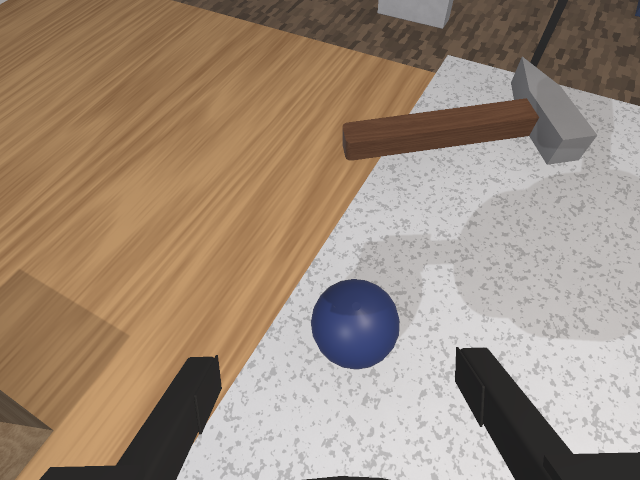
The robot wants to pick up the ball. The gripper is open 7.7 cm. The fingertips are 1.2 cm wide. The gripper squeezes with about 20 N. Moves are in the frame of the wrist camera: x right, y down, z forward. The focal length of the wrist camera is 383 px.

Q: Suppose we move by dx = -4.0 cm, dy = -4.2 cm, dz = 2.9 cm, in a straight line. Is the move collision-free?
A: Yes

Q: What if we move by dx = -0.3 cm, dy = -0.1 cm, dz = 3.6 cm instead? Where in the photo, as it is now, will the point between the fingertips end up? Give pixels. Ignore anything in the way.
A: (324, 337)

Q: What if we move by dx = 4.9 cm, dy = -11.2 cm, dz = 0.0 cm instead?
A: (487, 26)

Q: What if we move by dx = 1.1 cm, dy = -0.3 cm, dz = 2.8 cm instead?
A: (361, 336)

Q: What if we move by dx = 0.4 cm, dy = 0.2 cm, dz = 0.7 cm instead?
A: (346, 367)

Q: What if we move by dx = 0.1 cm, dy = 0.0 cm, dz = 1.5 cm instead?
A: (338, 354)

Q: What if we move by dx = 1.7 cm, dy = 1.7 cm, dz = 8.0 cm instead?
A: (361, 350)

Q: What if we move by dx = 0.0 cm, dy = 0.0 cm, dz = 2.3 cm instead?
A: (334, 348)

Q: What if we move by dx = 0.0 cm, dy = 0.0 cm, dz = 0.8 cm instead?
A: (335, 360)
